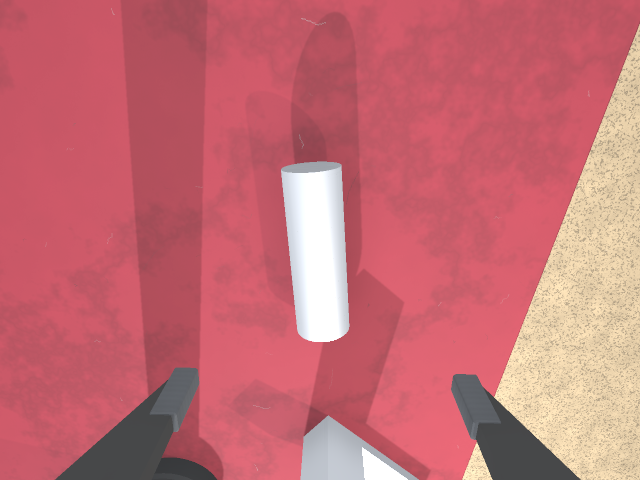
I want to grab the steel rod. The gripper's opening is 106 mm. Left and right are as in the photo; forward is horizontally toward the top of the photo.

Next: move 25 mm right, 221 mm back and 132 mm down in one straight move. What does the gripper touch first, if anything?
Nothing

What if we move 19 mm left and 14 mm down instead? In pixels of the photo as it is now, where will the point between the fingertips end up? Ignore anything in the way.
(282, 357)

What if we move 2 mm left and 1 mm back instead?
(320, 381)
